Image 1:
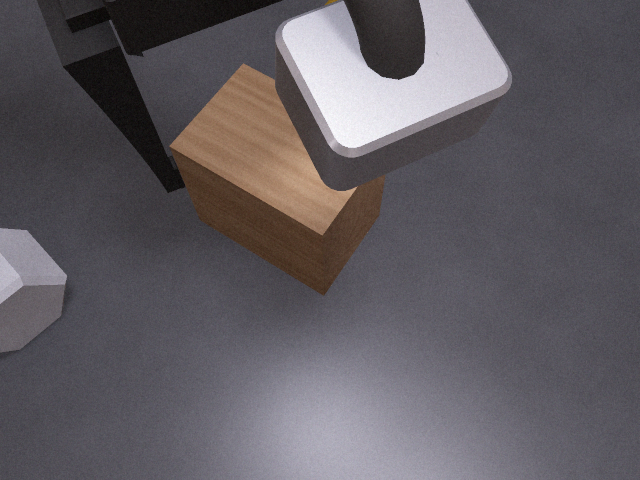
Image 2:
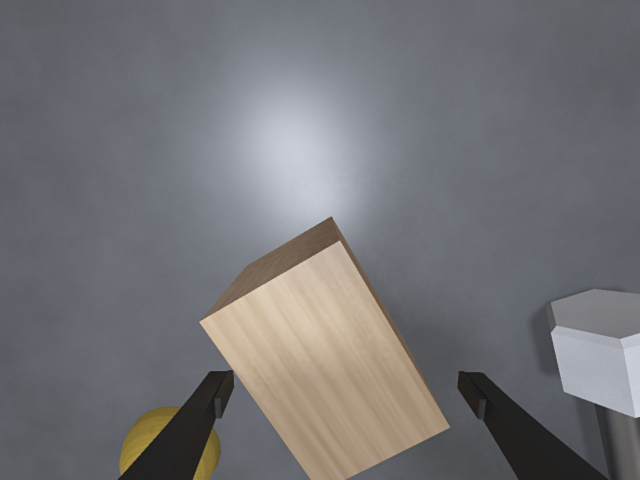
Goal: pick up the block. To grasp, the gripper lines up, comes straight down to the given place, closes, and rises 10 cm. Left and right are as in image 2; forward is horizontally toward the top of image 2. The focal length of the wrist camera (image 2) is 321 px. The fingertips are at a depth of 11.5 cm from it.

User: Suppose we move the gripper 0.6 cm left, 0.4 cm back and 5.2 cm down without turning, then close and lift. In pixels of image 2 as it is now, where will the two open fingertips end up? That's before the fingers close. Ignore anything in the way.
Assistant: (249, 324) and (403, 325)

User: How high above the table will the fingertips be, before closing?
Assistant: 2.1 cm

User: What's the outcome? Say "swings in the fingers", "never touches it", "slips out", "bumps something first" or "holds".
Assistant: holds

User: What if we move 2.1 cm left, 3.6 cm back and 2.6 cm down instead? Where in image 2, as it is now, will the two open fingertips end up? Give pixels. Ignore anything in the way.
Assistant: (205, 414) and (380, 415)

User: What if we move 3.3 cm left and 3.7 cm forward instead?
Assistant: (130, 277) and (368, 278)
